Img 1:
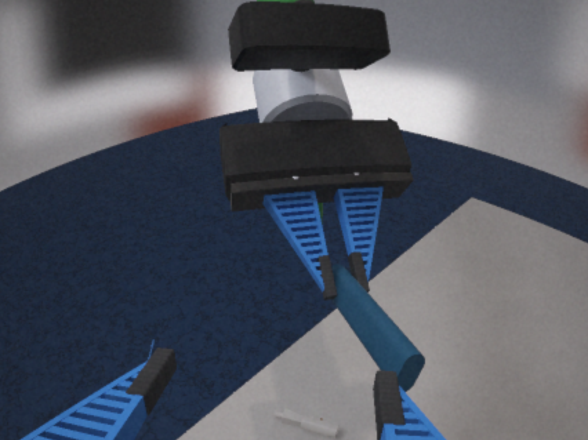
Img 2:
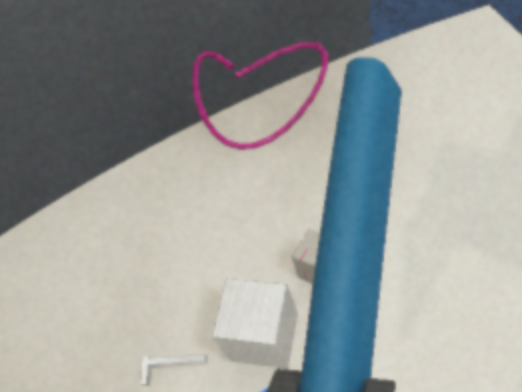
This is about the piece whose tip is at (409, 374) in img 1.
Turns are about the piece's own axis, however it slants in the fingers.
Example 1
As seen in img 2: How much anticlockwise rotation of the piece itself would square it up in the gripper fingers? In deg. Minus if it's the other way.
-20.6

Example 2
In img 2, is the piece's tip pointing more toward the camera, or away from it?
Away

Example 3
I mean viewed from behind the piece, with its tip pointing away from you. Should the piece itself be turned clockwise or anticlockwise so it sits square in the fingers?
Clockwise

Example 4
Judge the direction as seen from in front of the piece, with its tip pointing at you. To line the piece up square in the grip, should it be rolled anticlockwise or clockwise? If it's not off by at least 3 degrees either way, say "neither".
Anticlockwise

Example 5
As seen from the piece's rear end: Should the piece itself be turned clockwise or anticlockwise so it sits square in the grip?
Clockwise
